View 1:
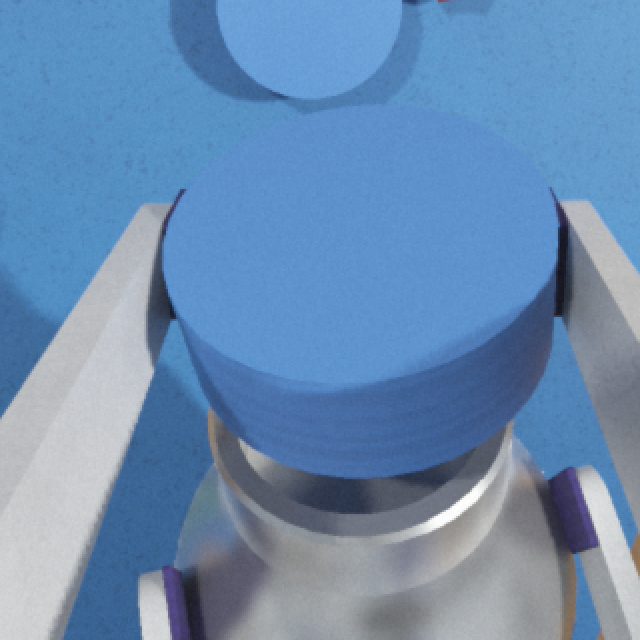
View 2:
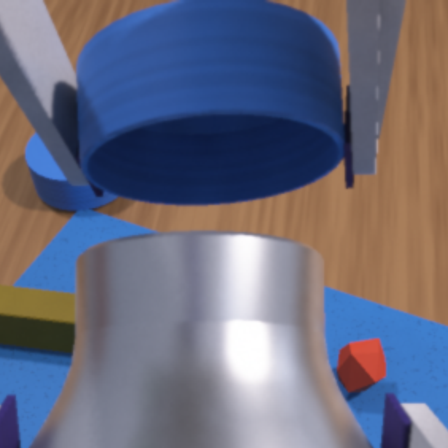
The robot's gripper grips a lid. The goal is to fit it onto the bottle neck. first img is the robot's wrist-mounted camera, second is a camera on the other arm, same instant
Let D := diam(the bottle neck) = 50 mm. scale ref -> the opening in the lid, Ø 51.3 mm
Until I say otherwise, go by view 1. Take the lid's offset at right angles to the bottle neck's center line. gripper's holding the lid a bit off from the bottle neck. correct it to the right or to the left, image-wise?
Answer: to the left
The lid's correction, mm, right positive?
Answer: -3 mm
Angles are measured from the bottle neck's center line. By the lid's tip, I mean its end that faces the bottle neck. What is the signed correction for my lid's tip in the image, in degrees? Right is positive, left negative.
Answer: -3°
